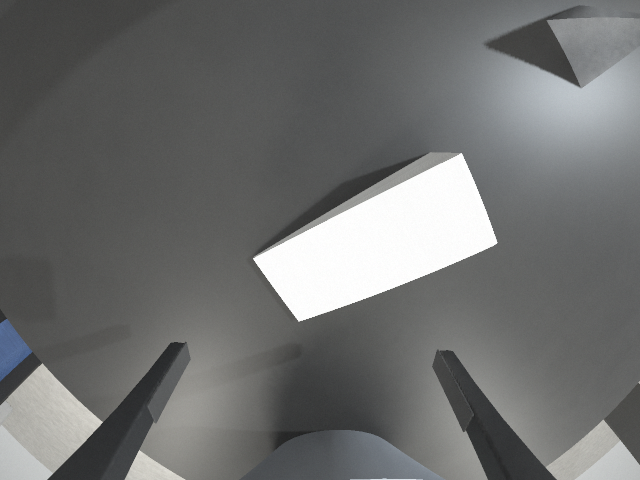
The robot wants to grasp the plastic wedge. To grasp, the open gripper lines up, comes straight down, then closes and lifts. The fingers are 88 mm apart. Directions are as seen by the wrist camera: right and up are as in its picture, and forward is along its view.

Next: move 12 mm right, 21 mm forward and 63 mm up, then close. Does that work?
No.

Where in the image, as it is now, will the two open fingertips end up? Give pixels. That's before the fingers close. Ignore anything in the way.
[232, 182] and [445, 191]

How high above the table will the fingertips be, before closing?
5 mm
